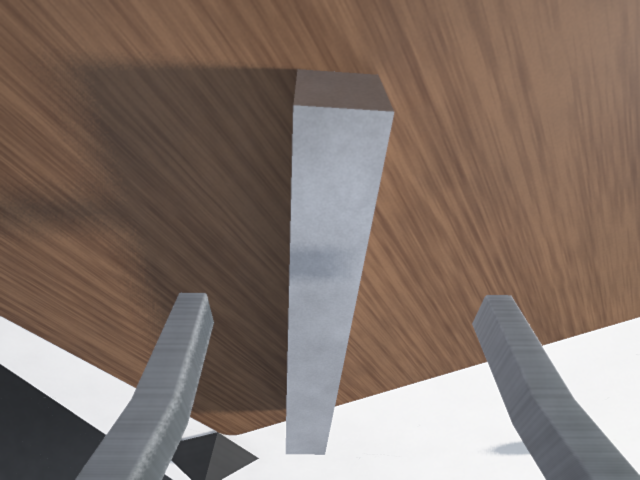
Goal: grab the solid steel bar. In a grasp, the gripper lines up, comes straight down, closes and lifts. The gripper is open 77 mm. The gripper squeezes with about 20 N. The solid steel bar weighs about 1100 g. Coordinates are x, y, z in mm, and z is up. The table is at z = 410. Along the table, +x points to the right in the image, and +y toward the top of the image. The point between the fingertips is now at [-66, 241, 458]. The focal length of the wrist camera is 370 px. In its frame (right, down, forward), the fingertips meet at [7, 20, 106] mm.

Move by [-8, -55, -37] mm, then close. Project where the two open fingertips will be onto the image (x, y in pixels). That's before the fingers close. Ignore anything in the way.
[233, 322] and [400, 323]

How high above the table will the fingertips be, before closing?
11 mm

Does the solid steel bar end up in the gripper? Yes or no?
Yes
